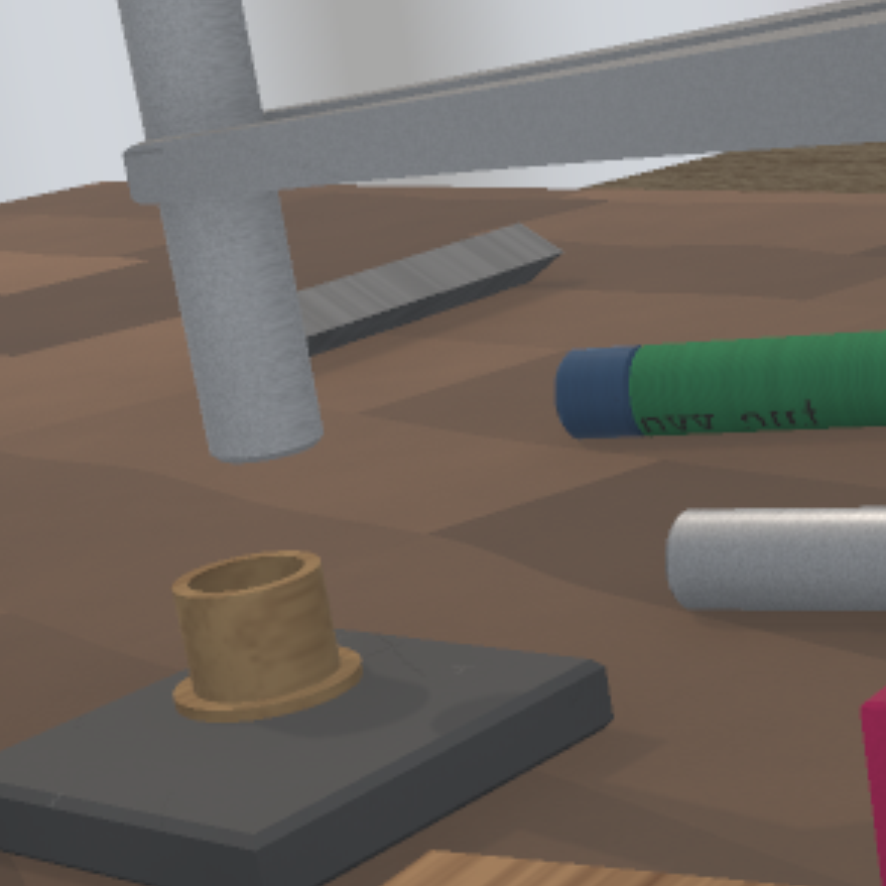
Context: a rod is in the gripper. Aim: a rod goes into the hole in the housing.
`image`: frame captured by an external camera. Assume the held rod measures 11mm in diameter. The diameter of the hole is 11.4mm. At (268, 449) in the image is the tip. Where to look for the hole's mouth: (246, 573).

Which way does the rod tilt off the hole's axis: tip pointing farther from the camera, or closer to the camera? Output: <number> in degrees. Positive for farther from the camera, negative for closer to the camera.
0
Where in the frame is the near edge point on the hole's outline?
(248, 588)
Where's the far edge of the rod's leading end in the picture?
(265, 440)
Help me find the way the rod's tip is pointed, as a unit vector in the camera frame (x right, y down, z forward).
[0.15, 0.94, 0.31]
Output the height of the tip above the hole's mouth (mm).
11 mm
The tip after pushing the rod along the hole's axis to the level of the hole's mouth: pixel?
(290, 560)
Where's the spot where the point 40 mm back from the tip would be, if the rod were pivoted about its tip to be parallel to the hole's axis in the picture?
(184, 25)
